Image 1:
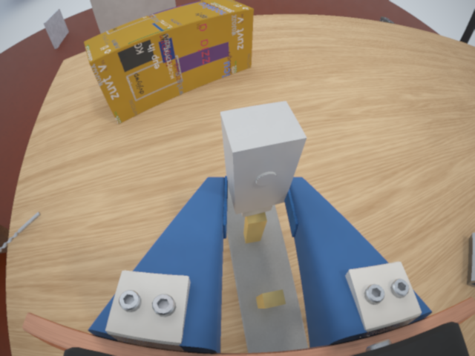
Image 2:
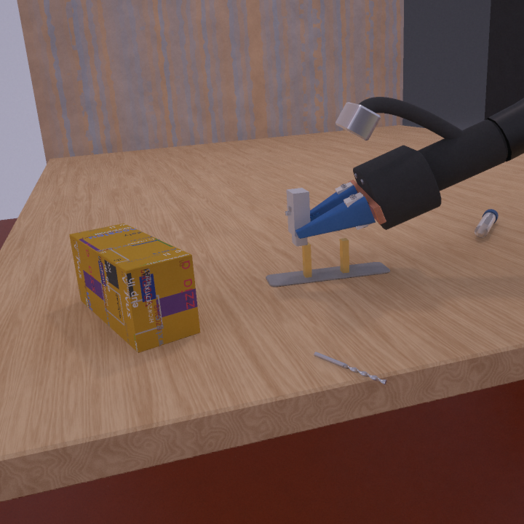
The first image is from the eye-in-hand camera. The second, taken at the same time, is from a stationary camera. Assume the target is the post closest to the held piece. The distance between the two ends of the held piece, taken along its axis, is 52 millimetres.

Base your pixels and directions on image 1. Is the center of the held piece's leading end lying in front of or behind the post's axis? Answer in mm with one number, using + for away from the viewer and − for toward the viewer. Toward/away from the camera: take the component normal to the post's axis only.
5.9

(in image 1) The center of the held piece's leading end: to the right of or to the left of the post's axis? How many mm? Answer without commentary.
left, 2.1 mm

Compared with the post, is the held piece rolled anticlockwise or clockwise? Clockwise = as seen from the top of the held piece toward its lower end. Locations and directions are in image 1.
anticlockwise

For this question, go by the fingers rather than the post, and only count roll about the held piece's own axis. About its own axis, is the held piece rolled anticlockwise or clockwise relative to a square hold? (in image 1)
anticlockwise

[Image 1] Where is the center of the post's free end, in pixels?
(256, 215)

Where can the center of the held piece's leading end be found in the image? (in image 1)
(253, 202)

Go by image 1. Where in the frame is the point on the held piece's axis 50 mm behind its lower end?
(261, 128)

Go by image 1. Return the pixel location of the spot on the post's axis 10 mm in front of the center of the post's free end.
(258, 206)

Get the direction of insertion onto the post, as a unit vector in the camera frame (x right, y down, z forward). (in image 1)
[0.01, 0.52, 0.85]

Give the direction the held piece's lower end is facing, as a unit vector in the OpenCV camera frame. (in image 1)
[0.02, 0.52, 0.85]

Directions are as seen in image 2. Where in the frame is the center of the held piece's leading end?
(299, 243)

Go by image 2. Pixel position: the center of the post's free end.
(306, 243)

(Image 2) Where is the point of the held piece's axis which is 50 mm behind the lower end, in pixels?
(297, 192)

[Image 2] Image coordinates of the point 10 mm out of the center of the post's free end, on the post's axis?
(305, 233)

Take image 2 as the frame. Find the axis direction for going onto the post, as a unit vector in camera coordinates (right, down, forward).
[0.06, 0.95, 0.31]

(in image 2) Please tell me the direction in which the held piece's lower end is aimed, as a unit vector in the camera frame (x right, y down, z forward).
[0.06, 0.94, 0.32]

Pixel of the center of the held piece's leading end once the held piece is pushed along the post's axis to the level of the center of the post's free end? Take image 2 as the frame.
(299, 244)

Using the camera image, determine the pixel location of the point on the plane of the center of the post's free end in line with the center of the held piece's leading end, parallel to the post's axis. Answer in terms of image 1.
(253, 203)
